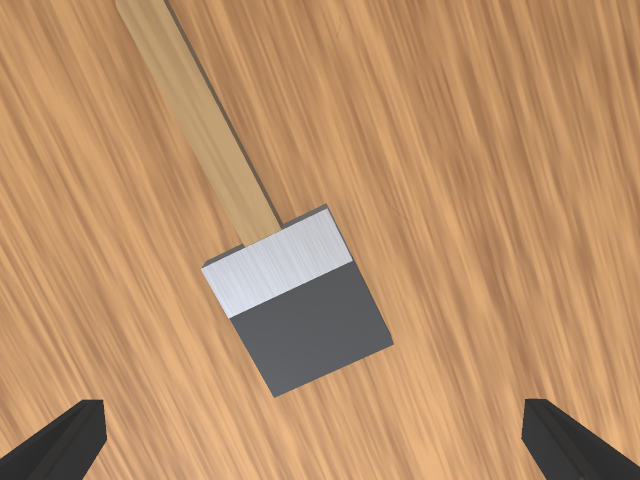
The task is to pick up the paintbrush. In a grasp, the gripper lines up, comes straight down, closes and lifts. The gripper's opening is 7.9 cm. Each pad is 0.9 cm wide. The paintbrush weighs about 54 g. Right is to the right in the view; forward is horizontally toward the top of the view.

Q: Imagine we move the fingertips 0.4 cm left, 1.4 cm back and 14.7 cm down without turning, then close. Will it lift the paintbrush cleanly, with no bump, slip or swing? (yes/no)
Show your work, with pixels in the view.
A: Open fingertips: (220, 267) and (393, 267)
Their height above the table: 0.6 cm
Way in: a finger hits the paintbrush at (216, 262).
Answer: no

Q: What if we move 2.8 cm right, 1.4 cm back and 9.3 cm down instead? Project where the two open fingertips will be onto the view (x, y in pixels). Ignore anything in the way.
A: (282, 309) and (501, 309)

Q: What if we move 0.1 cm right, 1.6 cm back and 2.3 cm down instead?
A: (154, 426) and (487, 425)
